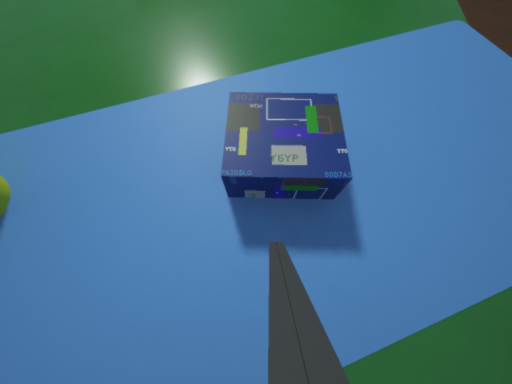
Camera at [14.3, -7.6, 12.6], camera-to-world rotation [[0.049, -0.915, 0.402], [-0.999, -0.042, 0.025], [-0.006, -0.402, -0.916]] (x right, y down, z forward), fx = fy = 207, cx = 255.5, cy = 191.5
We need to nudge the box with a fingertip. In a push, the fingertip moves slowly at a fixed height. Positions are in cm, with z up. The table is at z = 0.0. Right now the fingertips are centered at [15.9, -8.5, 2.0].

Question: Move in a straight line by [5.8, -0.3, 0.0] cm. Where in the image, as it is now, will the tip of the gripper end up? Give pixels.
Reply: [282, 153]

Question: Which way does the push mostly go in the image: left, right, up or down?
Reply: up

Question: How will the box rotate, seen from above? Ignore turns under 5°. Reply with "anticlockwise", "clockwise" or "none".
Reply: none

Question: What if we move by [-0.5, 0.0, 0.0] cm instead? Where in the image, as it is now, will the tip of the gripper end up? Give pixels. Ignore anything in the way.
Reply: [275, 260]

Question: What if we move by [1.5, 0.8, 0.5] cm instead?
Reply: [260, 218]
